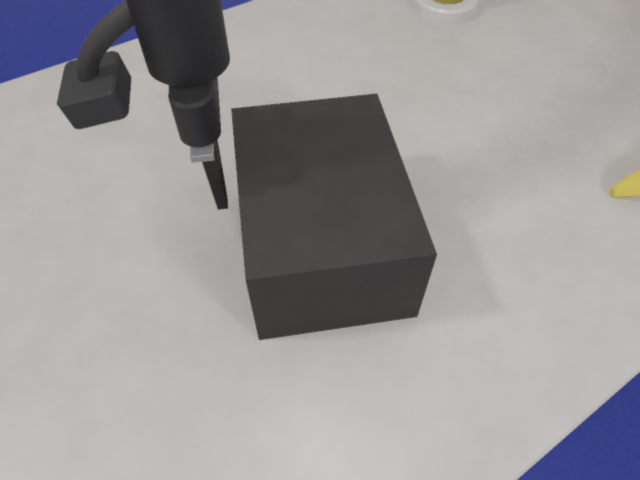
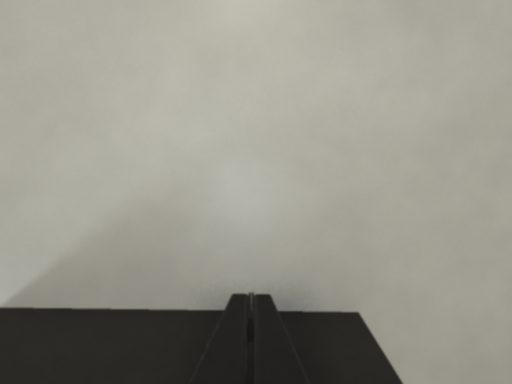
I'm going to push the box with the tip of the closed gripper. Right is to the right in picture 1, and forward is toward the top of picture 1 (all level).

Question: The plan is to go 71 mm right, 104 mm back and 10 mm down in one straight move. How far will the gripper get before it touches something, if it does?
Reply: About 31 mm
